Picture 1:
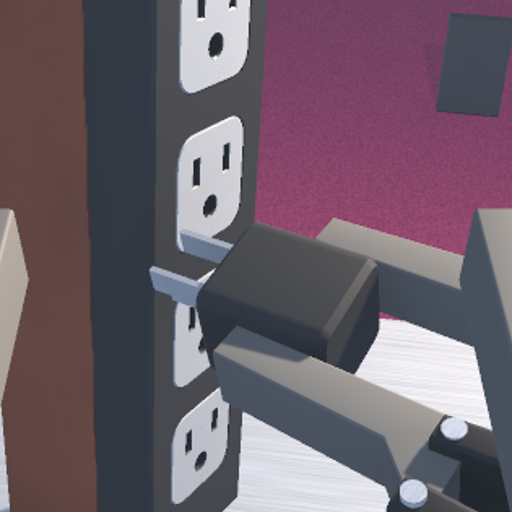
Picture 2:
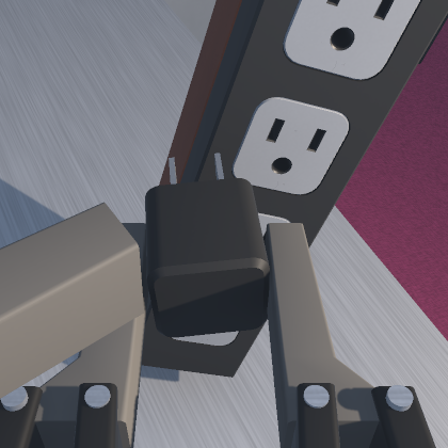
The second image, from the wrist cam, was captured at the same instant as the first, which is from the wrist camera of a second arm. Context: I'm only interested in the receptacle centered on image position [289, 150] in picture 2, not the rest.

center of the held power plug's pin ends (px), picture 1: (171, 273)
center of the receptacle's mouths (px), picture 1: (210, 184)
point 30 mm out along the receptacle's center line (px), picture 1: (316, 218)
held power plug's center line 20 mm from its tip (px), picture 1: (246, 299)
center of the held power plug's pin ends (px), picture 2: (196, 177)
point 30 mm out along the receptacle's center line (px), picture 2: (305, 219)
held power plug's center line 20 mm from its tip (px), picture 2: (201, 226)
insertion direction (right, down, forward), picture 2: [-0.04, -0.71, 0.70]
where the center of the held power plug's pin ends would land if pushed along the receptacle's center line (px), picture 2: (195, 163)
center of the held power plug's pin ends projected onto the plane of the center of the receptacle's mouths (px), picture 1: (148, 264)

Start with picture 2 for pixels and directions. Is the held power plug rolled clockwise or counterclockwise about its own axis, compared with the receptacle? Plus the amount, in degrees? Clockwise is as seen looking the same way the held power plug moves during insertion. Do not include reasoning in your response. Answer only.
20° counterclockwise

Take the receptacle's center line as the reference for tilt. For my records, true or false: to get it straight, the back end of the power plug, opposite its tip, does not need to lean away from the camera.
True

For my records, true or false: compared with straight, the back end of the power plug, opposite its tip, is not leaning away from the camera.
False

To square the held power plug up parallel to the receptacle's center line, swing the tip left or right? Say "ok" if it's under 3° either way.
ok

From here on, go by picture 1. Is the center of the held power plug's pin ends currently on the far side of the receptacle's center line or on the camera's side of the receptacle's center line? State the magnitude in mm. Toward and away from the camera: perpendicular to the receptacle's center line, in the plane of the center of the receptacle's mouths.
15.1 mm to the camera's side

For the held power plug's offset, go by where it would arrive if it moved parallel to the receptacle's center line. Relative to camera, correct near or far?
Far

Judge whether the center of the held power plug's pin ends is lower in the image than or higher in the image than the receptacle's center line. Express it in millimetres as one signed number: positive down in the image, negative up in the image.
23.1

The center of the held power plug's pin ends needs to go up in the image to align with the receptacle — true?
yes

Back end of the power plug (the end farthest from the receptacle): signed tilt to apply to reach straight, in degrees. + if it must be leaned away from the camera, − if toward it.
-3°
